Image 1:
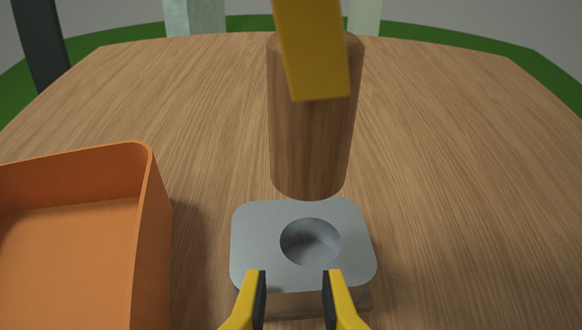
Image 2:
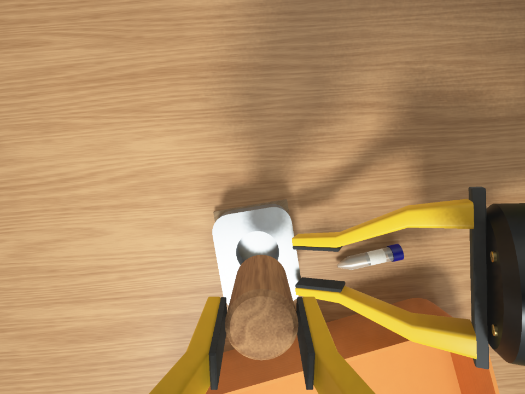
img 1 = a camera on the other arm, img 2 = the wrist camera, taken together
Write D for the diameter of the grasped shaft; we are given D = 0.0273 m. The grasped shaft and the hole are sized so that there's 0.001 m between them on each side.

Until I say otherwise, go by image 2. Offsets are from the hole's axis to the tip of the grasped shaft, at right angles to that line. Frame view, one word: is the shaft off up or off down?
down
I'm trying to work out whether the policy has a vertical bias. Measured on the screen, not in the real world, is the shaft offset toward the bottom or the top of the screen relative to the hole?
Bottom
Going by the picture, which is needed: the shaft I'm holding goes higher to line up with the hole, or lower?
higher
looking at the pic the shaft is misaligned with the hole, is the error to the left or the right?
to the right
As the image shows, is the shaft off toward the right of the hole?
Yes
